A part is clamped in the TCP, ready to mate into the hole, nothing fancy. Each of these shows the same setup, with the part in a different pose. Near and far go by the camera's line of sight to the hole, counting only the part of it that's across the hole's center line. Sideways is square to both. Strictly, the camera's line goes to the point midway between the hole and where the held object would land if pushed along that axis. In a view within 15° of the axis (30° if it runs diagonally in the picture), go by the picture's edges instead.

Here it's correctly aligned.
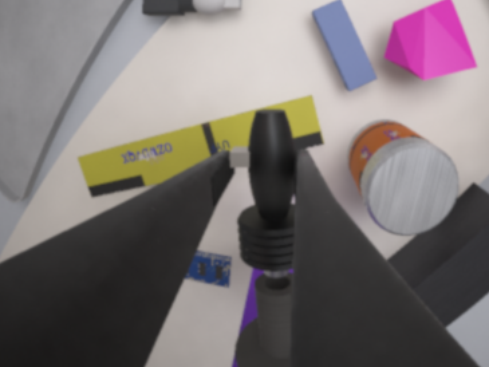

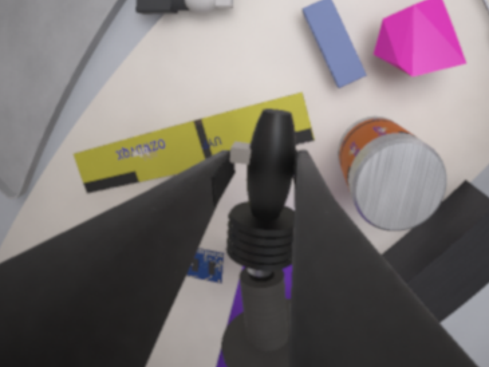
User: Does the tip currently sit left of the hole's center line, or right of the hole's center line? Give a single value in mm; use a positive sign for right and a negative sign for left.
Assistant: -1
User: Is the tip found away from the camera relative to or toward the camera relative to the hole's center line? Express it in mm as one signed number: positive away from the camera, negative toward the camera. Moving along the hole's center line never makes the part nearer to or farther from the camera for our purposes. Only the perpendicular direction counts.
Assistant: -3
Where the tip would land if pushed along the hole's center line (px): [260, 278]

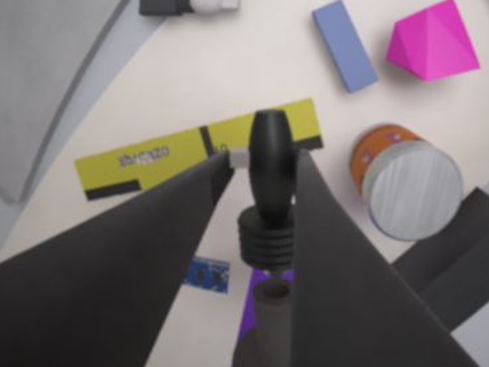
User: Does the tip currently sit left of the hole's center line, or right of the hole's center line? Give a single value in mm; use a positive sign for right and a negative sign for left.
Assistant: +1
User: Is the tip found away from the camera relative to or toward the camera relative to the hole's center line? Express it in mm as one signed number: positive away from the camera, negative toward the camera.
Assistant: +6
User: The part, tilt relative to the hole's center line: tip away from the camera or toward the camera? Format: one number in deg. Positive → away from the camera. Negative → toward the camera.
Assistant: +1
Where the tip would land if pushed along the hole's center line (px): [277, 282]

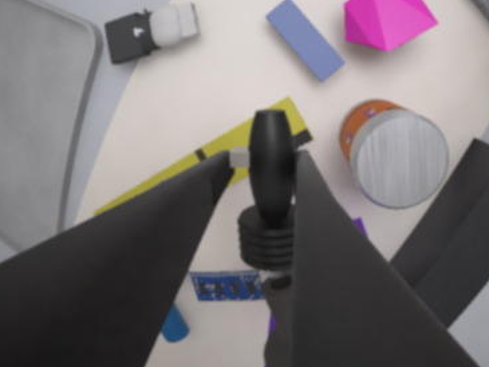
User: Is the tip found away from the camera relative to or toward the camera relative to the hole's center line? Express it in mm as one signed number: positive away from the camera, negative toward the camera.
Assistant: -3
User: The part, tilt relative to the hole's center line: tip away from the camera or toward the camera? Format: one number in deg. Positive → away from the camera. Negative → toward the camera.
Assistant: +5
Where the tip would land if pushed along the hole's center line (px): [282, 286]

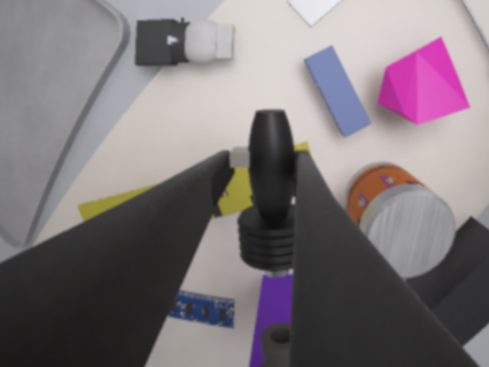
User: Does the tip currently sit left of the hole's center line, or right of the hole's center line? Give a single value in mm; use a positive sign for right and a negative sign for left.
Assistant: 0
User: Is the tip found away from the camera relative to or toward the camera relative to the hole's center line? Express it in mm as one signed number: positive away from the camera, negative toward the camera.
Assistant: +5
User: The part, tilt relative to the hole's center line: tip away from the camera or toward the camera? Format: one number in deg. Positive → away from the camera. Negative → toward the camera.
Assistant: +4
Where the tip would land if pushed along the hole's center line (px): [282, 328]

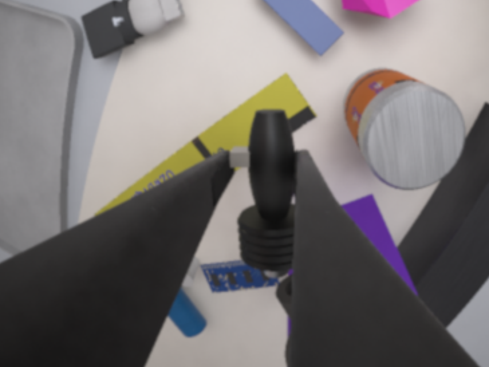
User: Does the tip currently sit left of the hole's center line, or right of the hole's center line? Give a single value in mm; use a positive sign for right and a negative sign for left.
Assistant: -4
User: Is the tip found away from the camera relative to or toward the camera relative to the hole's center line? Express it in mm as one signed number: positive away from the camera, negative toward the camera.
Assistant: +9
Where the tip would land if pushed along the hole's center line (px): [281, 279]

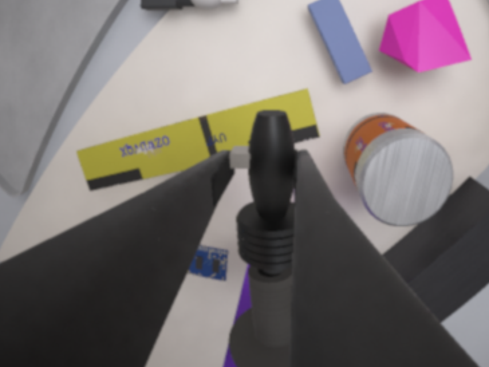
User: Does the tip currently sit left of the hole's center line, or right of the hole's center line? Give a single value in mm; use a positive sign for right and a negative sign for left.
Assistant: +1
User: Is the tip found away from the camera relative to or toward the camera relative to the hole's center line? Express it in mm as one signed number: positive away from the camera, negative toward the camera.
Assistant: +1
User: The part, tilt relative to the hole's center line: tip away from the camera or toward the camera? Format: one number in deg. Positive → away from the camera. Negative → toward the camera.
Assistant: +5
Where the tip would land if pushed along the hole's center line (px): [273, 269]

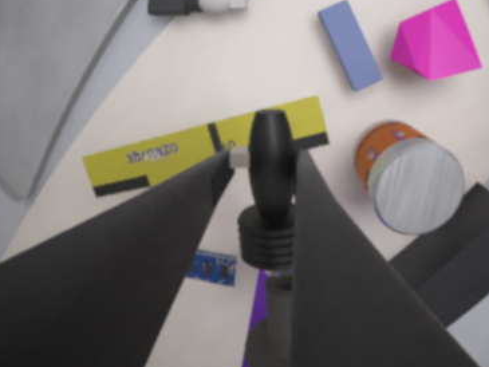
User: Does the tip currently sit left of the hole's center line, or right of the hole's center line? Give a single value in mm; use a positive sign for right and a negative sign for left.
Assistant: -4
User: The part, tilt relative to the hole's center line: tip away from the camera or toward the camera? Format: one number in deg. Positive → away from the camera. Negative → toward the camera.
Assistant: +1
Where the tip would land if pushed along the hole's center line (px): [277, 283]
